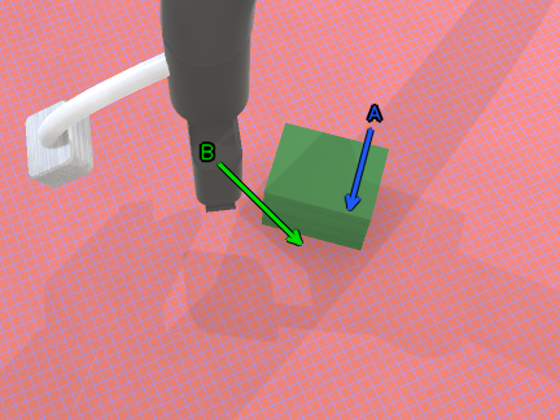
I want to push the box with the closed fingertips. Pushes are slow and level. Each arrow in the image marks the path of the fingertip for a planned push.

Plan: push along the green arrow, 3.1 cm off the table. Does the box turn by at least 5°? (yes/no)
yes
